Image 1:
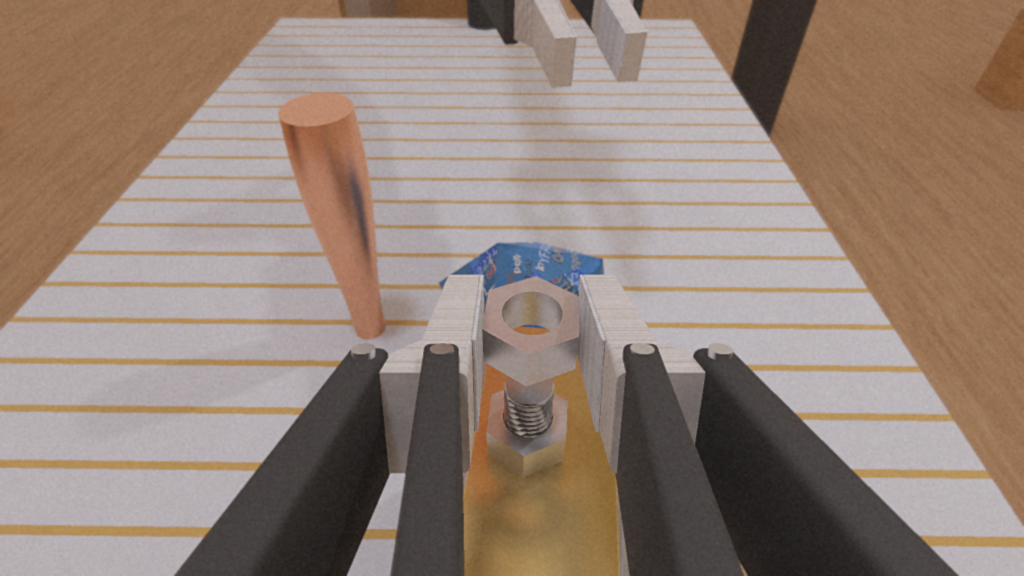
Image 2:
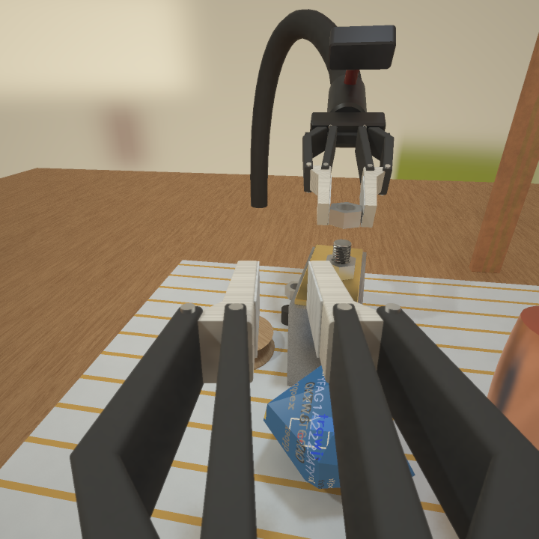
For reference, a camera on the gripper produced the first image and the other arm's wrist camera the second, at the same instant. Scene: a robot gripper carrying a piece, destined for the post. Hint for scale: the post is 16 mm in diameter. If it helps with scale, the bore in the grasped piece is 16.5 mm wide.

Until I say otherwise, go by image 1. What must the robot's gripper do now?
It's lined up and straight, so guide it straight on.
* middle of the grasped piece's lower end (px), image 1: (530, 345)
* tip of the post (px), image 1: (529, 384)
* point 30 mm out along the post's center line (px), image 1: (532, 317)
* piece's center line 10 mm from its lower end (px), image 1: (531, 321)
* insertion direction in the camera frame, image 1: [0.00, 0.73, 0.69]
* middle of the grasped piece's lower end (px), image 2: (344, 222)
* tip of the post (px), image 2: (342, 242)
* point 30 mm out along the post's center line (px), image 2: (345, 209)
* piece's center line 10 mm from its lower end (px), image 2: (345, 211)
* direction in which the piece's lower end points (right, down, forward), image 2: [0.01, 0.88, 0.48]
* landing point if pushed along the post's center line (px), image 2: (342, 242)
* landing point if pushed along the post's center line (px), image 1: (529, 384)
